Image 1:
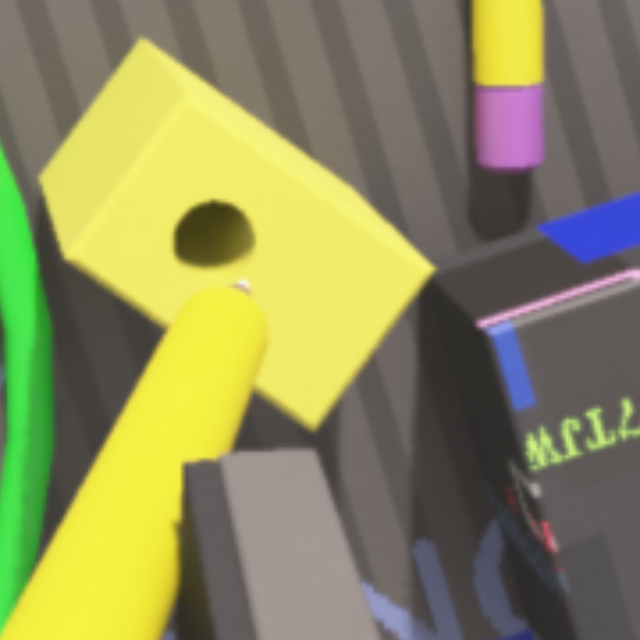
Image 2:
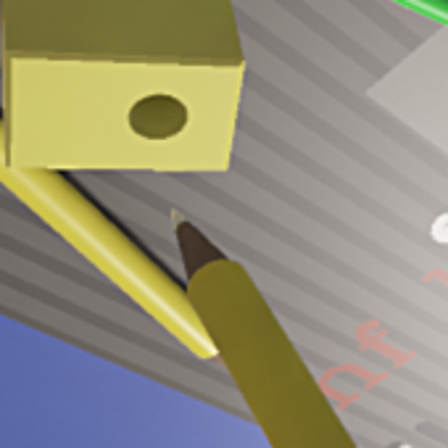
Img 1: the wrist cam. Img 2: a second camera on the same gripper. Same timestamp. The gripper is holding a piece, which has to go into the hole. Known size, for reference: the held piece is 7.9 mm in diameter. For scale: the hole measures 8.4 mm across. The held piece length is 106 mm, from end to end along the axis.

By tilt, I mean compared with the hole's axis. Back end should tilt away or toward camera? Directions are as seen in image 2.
away
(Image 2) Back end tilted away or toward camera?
toward
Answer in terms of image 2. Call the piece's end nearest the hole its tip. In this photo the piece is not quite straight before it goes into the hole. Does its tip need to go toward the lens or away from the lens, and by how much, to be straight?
Toward the lens, 7°
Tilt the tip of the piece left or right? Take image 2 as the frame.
Right
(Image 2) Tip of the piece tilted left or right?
Left
